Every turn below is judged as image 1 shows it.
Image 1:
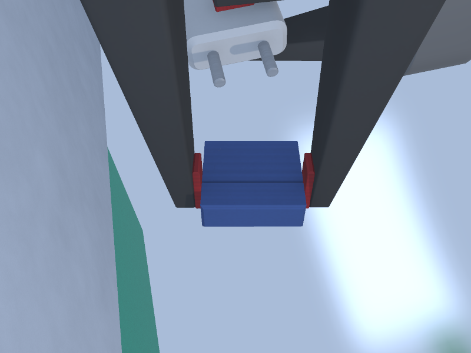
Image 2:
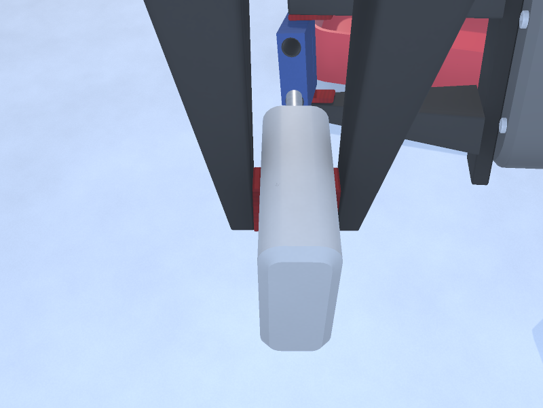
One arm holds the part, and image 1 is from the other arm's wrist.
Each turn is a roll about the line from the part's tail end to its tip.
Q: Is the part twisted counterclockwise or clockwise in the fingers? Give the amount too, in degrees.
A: 0 deg

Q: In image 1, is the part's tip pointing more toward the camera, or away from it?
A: Toward
